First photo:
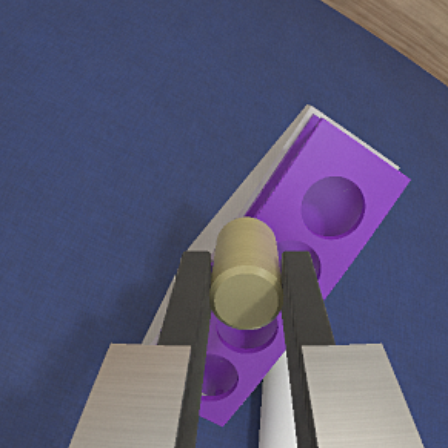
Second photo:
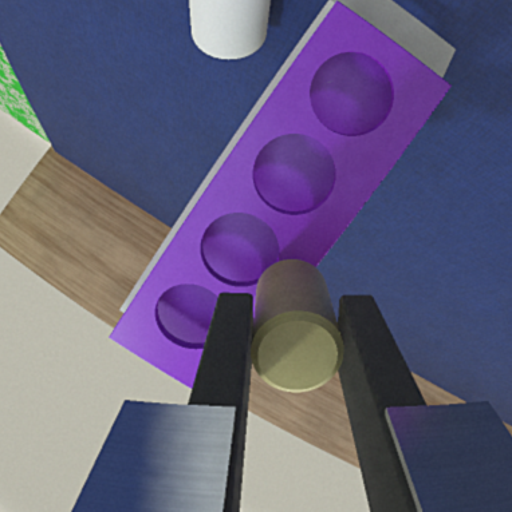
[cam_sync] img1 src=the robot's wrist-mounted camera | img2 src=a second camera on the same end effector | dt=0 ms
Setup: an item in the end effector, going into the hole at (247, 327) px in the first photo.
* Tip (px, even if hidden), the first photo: [246, 243]
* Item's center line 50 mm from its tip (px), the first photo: [246, 300]
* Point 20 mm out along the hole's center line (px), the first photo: [249, 349]
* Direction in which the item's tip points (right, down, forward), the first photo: [0.00, -0.28, 0.96]
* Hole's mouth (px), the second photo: [294, 174]
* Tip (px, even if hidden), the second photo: [291, 291]
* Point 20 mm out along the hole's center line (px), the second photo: [294, 188]
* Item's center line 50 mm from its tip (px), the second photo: [297, 354]
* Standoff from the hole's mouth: 0.0026 m
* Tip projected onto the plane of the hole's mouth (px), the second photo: [291, 288]
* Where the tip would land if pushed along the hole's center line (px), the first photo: [246, 241]
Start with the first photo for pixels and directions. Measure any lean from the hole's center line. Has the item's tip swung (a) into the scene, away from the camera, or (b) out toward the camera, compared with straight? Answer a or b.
b
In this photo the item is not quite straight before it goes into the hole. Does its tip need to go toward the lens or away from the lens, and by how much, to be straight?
Away from the lens, 4°
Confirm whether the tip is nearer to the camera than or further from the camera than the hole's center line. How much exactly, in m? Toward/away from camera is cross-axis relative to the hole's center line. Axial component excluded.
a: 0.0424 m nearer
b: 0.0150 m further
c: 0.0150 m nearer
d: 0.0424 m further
a
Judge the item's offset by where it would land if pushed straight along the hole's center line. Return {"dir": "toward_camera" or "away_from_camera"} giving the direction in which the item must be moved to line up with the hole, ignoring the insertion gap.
{"dir": "away_from_camera"}
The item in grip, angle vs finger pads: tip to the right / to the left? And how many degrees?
0 degrees
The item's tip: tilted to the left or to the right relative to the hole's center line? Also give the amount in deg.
Right, 2 degrees
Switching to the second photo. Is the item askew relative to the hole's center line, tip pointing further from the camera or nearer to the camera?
Further
